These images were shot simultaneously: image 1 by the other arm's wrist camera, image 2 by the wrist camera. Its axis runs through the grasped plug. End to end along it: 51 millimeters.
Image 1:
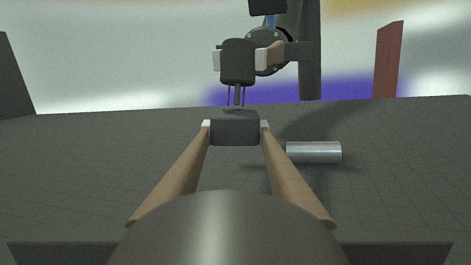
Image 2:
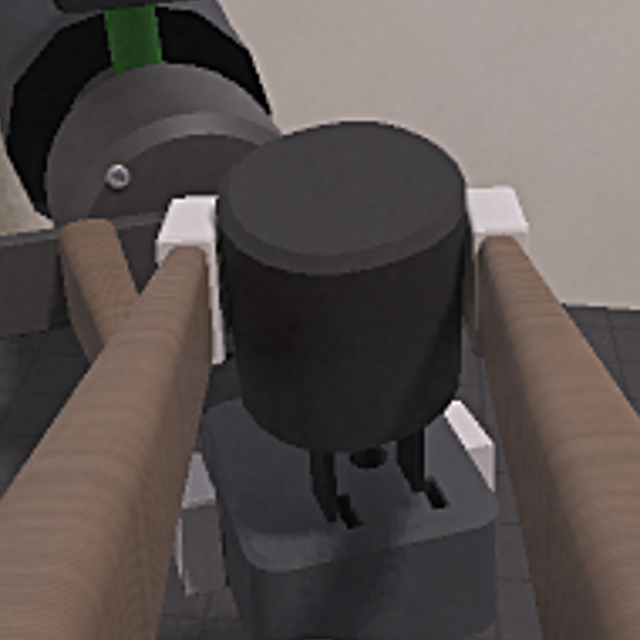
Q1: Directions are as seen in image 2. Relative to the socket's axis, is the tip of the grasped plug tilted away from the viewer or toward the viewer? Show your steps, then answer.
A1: If it were straight, the grasped plug would be seen about 53° from end-on
It's seen about 39° from end-on
Its tail end leans 53 - 39 = 14° toward the viewer, so its tip points away from the viewer
So: Away
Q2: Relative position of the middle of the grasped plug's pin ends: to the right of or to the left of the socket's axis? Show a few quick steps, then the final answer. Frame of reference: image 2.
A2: Tip at [354, 465], socket at [379, 480]
Gap along the axis ≈ 4.2 mm
Pushed straight in, it lands at [355, 489]
Its miss has a component of 24.3 px to the left
Scale that way ≈ 6.97 px/mm
Offset = 24.3 / 6.97 = 3.5 mm
So: Left
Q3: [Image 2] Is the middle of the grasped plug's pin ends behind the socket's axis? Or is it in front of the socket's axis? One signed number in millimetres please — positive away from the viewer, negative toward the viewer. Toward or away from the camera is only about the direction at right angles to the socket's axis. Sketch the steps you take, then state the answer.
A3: Image 2: tip at [354, 465], socket at [379, 480]
Image 1: tip at [236, 105], socket at [231, 110]
Let g be the gap along the axis, d the offset away from image 2's camera, and s the offset to the right in image 2
s ≈ -3.5 mm
In image 2 it looks 2.1 mm out along the axis: 0.79 g + 0.62 d + 0.01 s = 2.1
In image 1 it looks 4.2 mm out along the axis: 0.99 g - 0.16 d + 0.05 s = 4.2
Solving: g = 4.1 mm, d = -1.8 mm
So: -1.8
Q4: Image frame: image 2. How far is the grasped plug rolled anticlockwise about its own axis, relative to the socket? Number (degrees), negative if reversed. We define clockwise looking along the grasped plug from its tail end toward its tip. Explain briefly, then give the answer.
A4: Across its tip, its midline runs from [307, 481] to [400, 450]
Matched to the socket, that would run from [305, 478] to [402, 453]
So it's rolled about 5° anticlockwise
So: 5
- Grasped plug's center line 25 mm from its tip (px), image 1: [237, 75]
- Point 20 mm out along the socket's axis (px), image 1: [231, 86]
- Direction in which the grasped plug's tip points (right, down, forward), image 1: [-0.07, 1.00, 0.05]
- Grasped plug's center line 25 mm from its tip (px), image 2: [348, 341]
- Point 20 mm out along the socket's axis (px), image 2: [376, 363]
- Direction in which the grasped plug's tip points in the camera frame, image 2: [0.02, 0.74, 0.67]
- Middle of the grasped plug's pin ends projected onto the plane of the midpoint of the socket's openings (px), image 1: [236, 110]
